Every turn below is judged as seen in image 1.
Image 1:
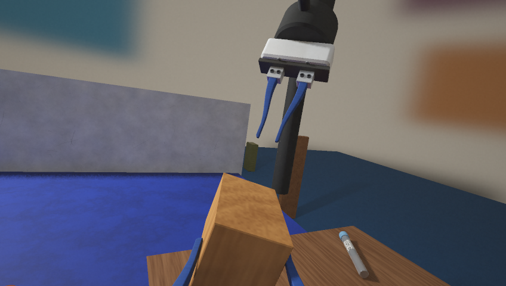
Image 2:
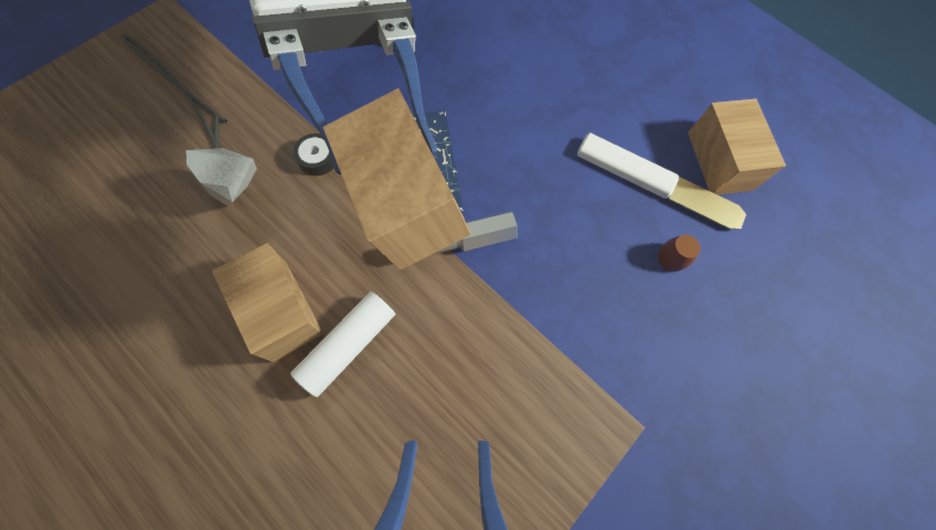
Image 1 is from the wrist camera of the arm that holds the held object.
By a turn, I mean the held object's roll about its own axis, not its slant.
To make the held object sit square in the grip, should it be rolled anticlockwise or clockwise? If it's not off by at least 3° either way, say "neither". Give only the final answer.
anticlockwise

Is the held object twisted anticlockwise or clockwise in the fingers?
clockwise
